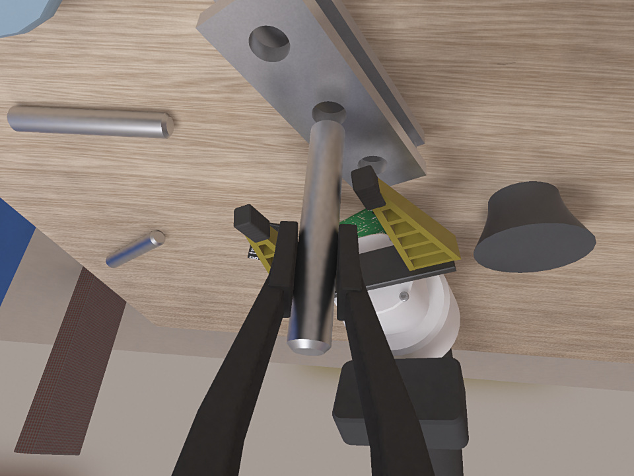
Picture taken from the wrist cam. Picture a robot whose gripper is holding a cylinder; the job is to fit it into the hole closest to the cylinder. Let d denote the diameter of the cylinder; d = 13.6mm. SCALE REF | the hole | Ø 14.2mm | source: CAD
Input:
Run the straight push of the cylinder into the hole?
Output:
Yes. It's lined up and straight, so guide it straight in.
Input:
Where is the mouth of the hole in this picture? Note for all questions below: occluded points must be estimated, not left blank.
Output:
(329, 114)
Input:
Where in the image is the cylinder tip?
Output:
(328, 128)
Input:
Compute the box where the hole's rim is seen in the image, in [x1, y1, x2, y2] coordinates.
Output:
[311, 101, 346, 126]
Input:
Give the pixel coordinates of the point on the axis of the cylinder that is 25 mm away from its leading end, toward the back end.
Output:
(323, 180)
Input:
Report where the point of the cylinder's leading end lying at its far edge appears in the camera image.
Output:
(327, 136)
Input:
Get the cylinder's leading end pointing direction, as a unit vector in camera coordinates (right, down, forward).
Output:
[0.08, -0.88, 0.47]
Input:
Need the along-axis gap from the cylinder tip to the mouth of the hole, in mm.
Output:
7.2
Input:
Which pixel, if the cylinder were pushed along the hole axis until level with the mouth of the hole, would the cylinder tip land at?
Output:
(329, 115)
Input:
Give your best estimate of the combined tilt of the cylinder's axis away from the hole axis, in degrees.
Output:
0.1
